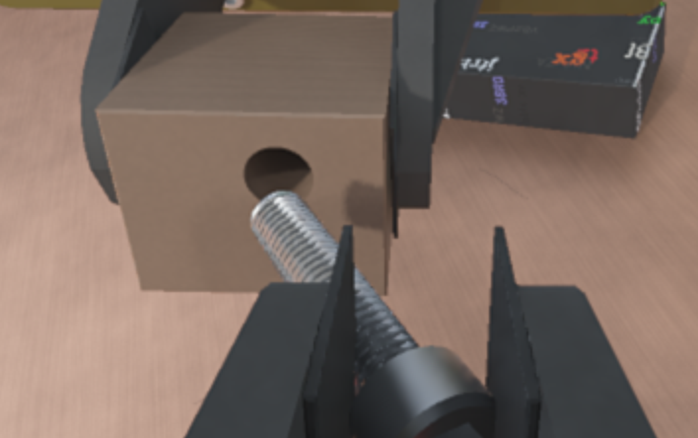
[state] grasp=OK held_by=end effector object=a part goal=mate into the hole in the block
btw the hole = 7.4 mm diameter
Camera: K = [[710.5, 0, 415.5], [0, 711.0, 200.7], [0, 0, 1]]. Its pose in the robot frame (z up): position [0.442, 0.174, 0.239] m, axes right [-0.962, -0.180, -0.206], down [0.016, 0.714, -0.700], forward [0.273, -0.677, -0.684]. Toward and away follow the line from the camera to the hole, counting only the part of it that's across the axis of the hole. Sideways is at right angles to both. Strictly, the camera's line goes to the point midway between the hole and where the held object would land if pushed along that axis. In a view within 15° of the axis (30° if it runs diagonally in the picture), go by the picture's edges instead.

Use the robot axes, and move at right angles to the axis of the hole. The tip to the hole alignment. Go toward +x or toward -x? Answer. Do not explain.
+x
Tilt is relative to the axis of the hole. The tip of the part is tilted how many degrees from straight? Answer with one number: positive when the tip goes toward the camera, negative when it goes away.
-12°
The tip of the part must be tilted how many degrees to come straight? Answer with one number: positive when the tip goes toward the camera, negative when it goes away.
+12°
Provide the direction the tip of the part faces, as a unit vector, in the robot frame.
[0.66, -0.75, -0.09]
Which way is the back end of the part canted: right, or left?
It's canted right.
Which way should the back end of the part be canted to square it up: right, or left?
It should be canted left.
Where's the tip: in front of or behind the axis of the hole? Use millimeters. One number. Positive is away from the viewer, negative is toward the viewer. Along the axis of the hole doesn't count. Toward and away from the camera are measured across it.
0
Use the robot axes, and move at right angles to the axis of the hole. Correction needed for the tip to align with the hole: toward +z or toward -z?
+z
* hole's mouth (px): [278, 177]
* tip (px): [279, 216]
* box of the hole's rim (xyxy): [243, 146, 313, 206]
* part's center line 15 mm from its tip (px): [340, 303]
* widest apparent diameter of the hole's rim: 71 px
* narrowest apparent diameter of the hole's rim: 59 px
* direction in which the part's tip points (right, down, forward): [-0.48, -0.46, 0.75]
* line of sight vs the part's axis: 35°
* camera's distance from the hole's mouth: 7.7 cm
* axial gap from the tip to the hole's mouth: 7 mm
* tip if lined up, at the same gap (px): [266, 211]
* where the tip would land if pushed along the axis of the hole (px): [290, 182]
